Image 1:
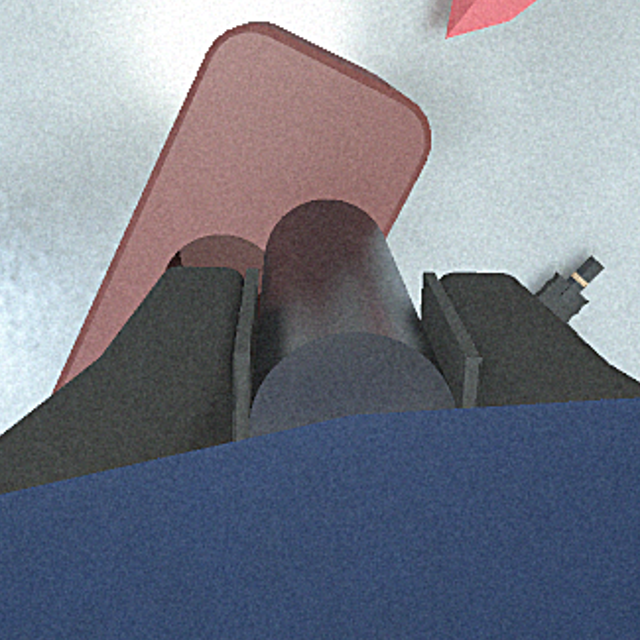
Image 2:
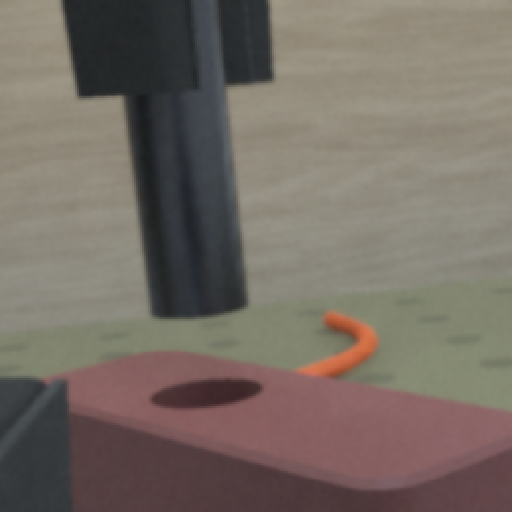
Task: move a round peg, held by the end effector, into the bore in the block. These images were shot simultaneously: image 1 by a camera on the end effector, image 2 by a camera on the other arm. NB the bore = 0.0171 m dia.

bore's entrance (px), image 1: x=221, y=294
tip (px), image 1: x=326, y=260
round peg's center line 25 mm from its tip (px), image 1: x=334, y=312
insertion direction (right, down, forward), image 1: [0.01, -0.30, 0.95]
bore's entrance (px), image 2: x=206, y=392
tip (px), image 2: x=199, y=309
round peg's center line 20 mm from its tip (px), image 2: x=185, y=180
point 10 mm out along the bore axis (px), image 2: x=199, y=327
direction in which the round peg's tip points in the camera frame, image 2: [0.09, 0.95, 0.31]
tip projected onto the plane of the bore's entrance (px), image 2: x=206, y=369
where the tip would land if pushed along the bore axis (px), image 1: x=323, y=244
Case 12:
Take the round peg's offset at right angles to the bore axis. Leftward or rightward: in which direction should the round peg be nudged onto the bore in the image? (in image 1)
Leftward
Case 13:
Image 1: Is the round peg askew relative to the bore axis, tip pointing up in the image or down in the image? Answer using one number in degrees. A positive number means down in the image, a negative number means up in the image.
0
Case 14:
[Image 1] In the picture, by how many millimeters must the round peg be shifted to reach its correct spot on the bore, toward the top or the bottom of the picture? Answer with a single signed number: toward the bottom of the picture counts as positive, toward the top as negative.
+7.1 mm
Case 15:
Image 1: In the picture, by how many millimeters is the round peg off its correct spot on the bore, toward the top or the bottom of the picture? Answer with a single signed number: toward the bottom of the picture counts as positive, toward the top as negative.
-7.1 mm
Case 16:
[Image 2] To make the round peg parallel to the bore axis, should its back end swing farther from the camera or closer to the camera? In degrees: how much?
0°
